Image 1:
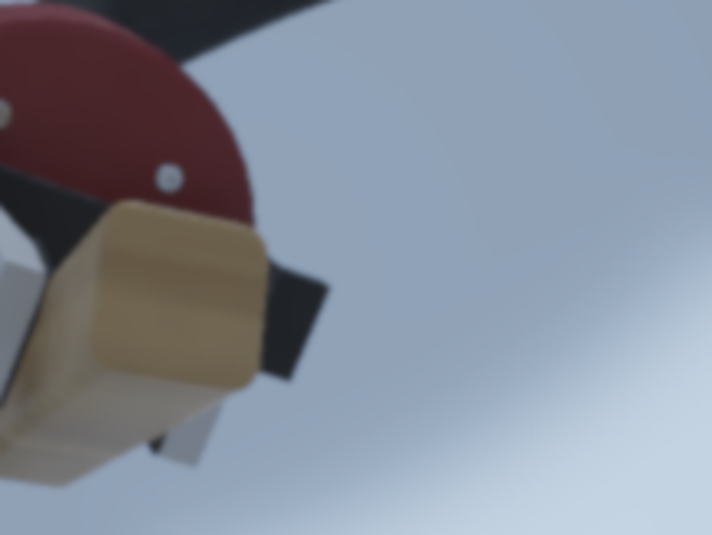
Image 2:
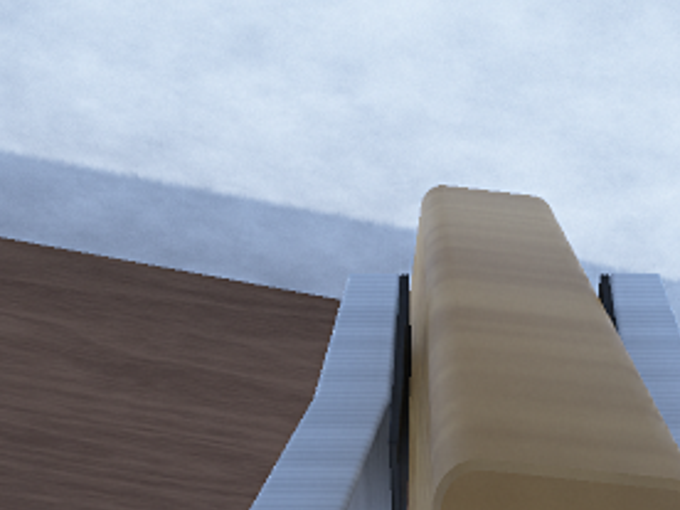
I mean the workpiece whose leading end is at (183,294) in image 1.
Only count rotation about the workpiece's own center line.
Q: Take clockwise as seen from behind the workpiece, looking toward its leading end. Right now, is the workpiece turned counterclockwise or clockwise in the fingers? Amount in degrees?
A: Clockwise, 7.2 degrees
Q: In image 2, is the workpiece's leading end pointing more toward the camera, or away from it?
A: Away
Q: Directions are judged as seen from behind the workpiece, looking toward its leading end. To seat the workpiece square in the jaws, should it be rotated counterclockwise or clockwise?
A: Counterclockwise
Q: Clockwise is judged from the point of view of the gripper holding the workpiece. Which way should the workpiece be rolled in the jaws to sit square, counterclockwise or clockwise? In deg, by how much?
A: Counterclockwise, 7.2 degrees
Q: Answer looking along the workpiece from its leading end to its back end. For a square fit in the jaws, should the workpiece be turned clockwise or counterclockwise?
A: Clockwise
